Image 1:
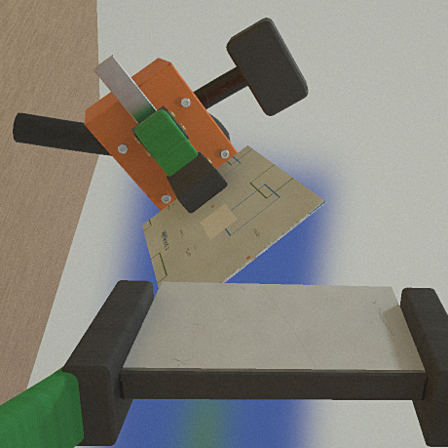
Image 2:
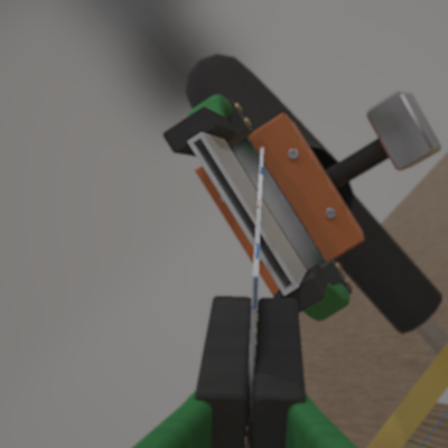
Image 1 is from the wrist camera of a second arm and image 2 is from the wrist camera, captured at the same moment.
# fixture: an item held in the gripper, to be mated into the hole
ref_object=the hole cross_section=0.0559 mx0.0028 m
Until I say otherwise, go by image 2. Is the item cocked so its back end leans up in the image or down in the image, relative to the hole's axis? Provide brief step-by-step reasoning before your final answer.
Tip at (258, 234)
50 mm back along its center line: (254, 316)
If it were straight, that would be at (225, 253)
The difference has a component of 64.0 px down in the image
At about 4.44 px/mm, that's 64.0 / 4.44 = 14.4 mm
Its back end leans asin(14.4 / 50) = 17° that way, so its tip points up in the image
Answer: down
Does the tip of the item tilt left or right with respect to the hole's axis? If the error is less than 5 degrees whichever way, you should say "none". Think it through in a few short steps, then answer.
Tip at (258, 234)
50 mm back along its center line: (254, 316)
If it were straight, that would be at (225, 253)
The difference has a component of 27.4 px right
At about 4.42 px/mm, that's 27.4 / 4.42 = 6.2 mm
Its back end leans asin(6.2 / 50) = 7° that way, so its tip points left
Answer: left
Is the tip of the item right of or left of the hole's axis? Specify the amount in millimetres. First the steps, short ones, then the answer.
Tip at (258, 234), hole at (243, 213)
Gap along the axis ≈ 12.7 mm
Pushed straight in, it lands at (264, 230)
Its miss has a component of 21.4 px right
Scale that way ≈ 3.08 px/mm
Offset = 21.4 / 3.08 = 6.9 mm
Answer: 6.9 mm right
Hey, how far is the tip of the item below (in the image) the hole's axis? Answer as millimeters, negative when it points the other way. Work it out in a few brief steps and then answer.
Tip at (258, 234), hole at (243, 213)
Gap along the axis ≈ 12.7 mm
Pushed straight in, it lands at (264, 230)
Its miss has a component of 17.0 px down in the image
Scale that way ≈ 3.11 px/mm
Offset = 17.0 / 3.11 = 5.5 mm
Answer: 5.5
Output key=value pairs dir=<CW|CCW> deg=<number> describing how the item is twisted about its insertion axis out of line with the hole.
dir=CW deg=36
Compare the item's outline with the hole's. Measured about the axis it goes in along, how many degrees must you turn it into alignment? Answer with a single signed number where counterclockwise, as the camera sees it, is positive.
+36 degrees
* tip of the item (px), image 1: (249, 261)
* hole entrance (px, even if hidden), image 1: (278, 294)
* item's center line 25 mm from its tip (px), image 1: (229, 232)
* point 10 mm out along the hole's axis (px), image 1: (279, 276)
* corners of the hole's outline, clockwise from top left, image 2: (193, 142), (200, 137), (292, 285), (285, 289)
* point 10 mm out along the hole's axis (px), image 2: (237, 215)
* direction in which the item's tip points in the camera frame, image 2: [-0.05, -0.32, 0.95]
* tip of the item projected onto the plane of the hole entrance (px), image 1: (246, 283)
